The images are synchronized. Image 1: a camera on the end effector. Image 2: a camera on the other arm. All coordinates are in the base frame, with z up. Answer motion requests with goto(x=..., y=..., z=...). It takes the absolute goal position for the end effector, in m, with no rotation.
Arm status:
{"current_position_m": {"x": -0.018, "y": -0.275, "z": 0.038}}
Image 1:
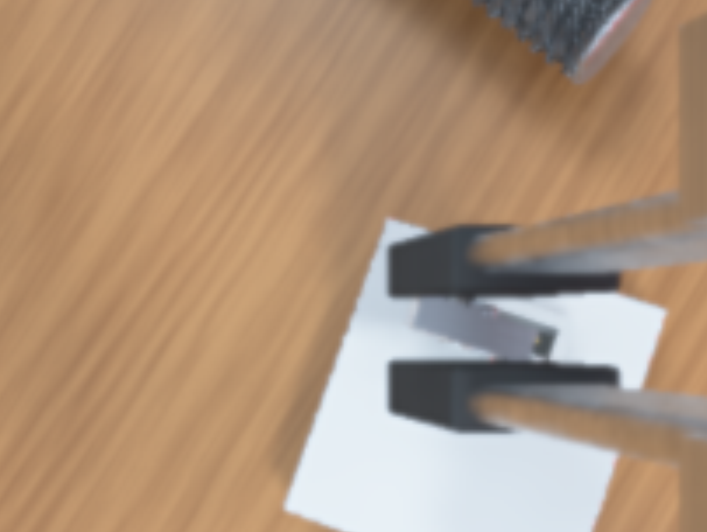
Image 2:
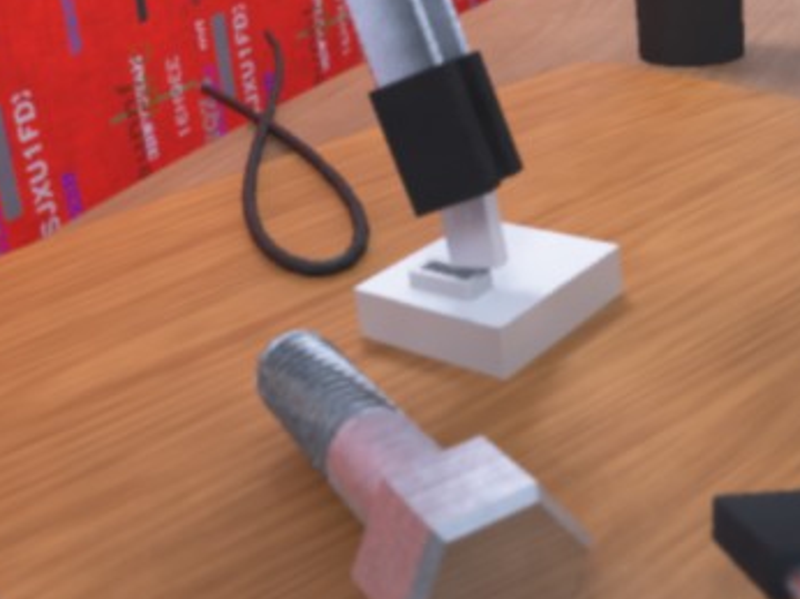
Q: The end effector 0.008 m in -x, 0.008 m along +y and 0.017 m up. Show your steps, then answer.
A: Now at {"x": -0.018, "y": -0.275, "z": 0.038}
Move by {"x": -0.008, "y": 0.008, "z": 0.017}
x: -0.018 - 0.008 = -0.026
y: -0.275 + 0.008 = -0.267
z: 0.038 + 0.017 = 0.055
So: goto(x=-0.026, y=-0.267, z=0.055)
